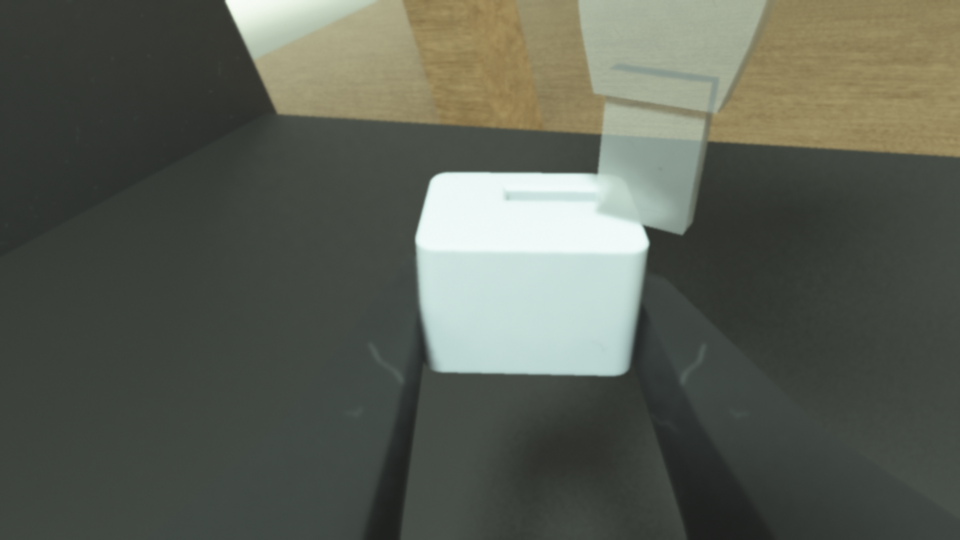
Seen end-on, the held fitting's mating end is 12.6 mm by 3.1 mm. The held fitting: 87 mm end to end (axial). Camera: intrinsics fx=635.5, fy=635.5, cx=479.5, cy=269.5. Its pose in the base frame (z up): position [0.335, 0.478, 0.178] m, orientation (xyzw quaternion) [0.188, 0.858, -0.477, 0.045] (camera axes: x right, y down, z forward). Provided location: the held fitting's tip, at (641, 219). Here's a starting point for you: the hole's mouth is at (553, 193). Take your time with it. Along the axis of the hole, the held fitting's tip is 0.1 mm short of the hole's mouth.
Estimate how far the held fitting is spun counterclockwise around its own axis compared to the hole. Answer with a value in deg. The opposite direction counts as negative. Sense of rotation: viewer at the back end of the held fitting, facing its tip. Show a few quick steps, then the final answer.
Across its tip, its midline runs from (600, 208) to (685, 230)
Matched to the hole, that would run from (597, 218) to (686, 219)
So it's rolled about 31° clockwise
So: -31

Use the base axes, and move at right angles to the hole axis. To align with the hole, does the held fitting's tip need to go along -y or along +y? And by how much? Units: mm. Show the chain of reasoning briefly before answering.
Move right ≈ -12.6 mm, along [-0.86, 0.46, -0.24]
Move farther from the camera ≈ 6.4 mm, along [-0.45, -0.89, -0.09]
y: -12.6 × 0.46 + 6.4 × -0.89 = -11.5 mm
So: 11.5 mm -y

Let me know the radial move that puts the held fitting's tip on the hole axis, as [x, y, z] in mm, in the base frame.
[7.9, -11.5, 2.4]

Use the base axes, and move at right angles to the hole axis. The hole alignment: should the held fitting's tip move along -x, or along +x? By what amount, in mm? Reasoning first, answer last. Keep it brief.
Move right ≈ -12.6 mm, along [-0.86, 0.46, -0.24]
Move farther from the camera ≈ 6.4 mm, along [-0.45, -0.89, -0.09]
x: -12.6 × -0.86 + 6.4 × -0.45 = 8.0 mm
So: 8.0 mm +x

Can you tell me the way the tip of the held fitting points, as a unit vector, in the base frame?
[0.25, -0.03, -0.97]

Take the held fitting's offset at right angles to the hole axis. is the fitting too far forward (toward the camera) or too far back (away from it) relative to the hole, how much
too far forward, 6.4 mm

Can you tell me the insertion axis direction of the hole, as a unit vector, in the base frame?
[0.25, -0.03, -0.97]

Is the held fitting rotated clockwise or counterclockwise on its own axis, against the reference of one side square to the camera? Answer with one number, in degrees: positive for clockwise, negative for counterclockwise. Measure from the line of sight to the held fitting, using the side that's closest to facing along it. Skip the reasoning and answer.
+17
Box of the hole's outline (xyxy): [506, 187, 602, 200]
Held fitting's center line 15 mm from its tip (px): (657, 110)
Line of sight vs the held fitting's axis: 64°
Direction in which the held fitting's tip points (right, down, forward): [0.01, 0.85, 0.53]
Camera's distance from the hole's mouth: 9.5 cm
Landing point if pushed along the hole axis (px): (641, 220)
